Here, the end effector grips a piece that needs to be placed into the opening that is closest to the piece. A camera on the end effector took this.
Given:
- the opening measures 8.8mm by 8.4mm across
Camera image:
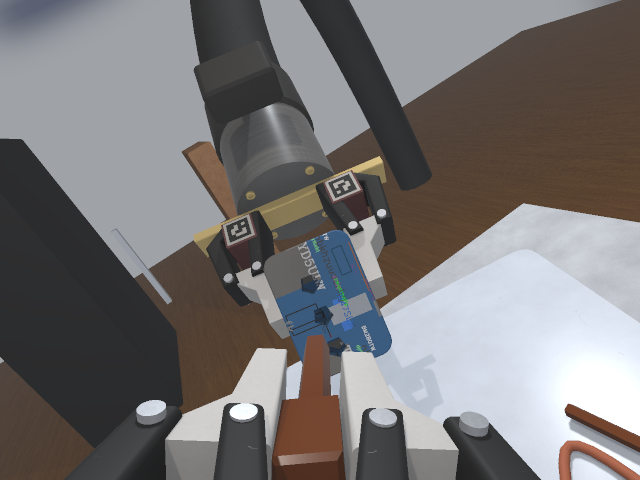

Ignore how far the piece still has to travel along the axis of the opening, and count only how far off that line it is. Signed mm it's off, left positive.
2 mm

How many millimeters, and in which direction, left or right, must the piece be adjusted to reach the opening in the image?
2 mm, right

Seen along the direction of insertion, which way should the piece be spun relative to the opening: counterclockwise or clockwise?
It should be spun counterclockwise.

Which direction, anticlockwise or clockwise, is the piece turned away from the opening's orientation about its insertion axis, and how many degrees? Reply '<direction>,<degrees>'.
clockwise,17

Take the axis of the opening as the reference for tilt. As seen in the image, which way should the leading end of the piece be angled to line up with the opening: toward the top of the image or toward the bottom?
bottom

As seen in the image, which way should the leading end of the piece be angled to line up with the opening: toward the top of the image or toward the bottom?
bottom

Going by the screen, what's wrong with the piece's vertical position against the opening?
It's low

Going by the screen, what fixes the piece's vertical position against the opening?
Bring it higher
